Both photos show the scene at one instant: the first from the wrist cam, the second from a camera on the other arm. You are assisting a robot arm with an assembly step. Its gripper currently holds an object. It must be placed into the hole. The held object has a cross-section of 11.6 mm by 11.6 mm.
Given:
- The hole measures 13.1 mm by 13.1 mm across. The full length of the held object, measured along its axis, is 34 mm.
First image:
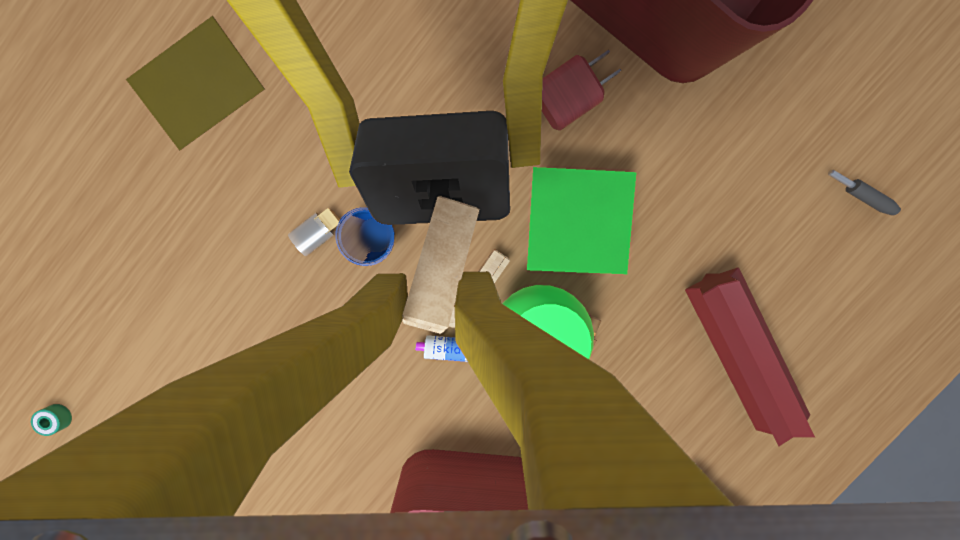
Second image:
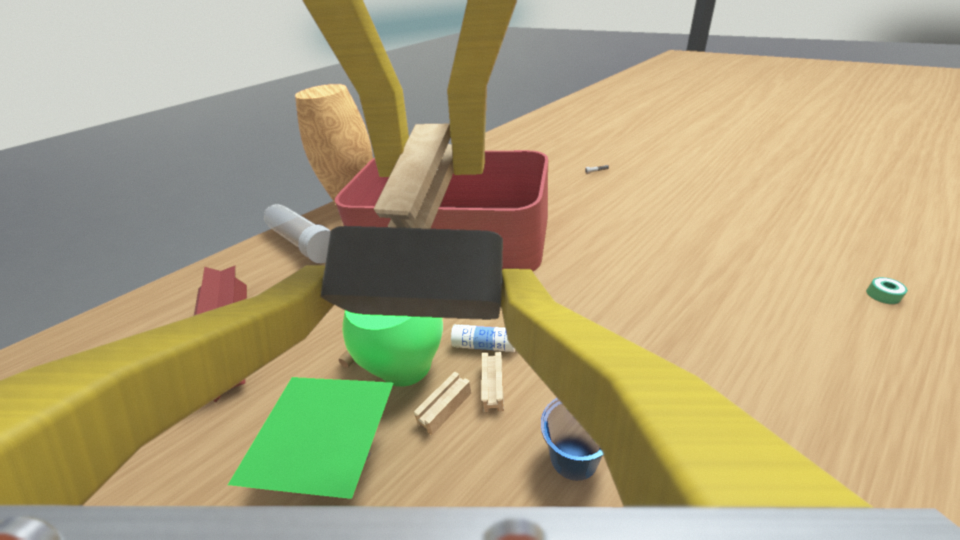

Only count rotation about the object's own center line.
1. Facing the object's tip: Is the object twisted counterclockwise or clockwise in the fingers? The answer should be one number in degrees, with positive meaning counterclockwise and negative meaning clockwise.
12
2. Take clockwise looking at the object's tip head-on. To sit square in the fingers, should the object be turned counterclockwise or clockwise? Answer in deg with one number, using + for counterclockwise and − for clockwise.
-12
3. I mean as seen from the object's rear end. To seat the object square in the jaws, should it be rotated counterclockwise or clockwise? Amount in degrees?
counterclockwise, 12°
